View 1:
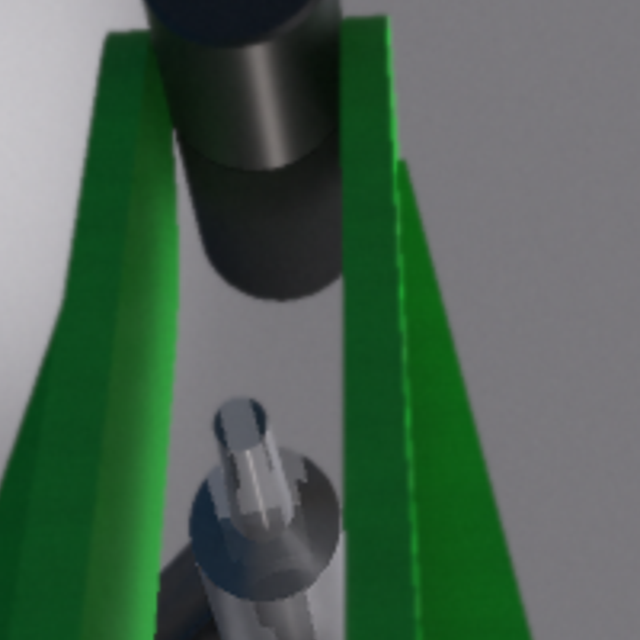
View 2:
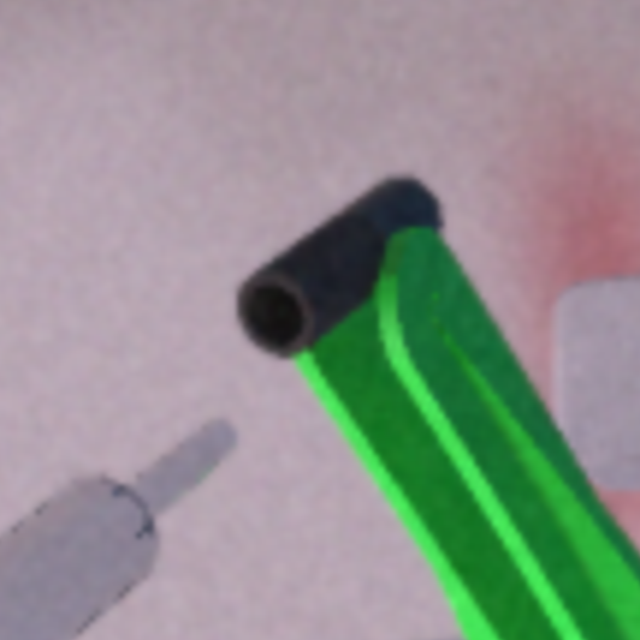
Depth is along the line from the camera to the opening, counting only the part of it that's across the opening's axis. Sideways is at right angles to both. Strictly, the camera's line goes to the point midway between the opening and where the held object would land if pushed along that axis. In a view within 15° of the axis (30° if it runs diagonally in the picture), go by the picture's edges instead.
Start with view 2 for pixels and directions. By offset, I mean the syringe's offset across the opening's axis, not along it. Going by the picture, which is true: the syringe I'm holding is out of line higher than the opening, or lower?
lower
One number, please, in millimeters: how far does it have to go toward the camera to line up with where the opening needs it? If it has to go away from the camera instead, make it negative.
-1.6 mm
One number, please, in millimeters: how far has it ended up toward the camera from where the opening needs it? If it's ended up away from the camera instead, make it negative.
+1.6 mm
